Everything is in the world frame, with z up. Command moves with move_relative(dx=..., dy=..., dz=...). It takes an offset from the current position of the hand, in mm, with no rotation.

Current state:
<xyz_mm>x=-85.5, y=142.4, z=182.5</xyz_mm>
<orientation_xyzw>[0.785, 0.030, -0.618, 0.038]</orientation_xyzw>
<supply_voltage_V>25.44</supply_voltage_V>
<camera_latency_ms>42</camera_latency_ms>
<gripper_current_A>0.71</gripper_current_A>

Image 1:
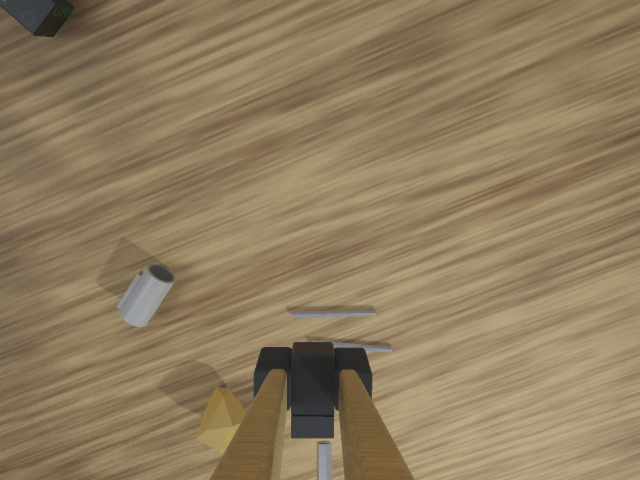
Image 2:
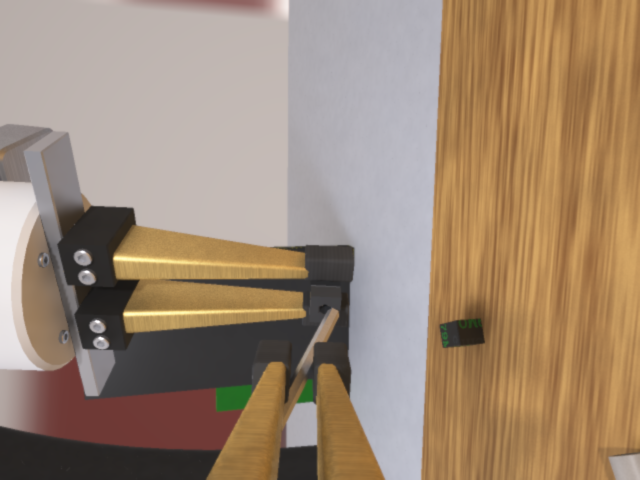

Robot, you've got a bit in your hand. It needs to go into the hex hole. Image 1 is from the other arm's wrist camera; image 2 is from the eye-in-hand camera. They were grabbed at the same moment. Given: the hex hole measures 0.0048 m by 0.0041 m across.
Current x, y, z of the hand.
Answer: x=-85.5, y=142.4, z=182.5

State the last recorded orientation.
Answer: [0.785, 0.030, -0.618, 0.038]
